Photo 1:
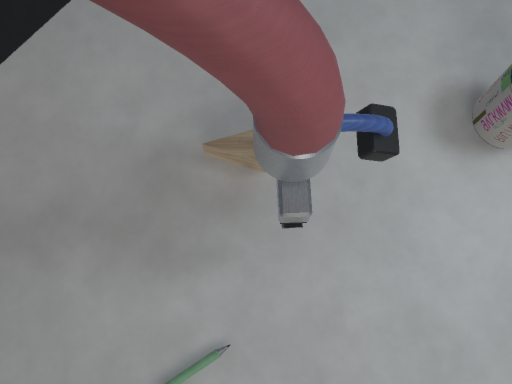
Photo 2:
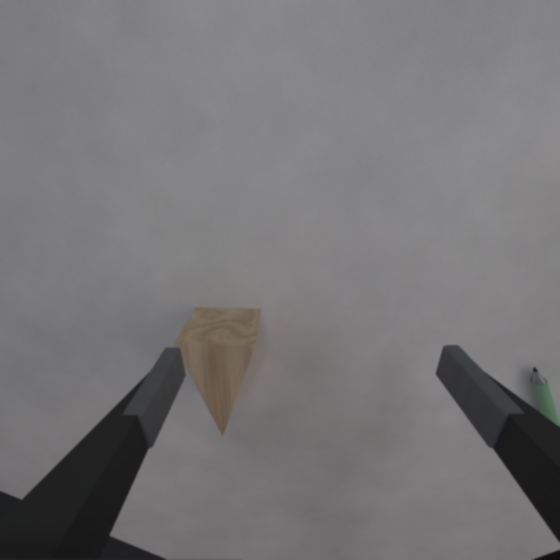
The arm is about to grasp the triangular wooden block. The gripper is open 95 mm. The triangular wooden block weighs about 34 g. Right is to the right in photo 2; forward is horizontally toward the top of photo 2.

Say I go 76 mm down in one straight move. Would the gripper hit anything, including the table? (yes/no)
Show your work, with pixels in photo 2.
Path of the gripper's tip: (309, 360) to (298, 279)
Height above the table: 70 mm to -6 mm
After 70 mm, a finger hits the table at (383, 291).
Answer: yes
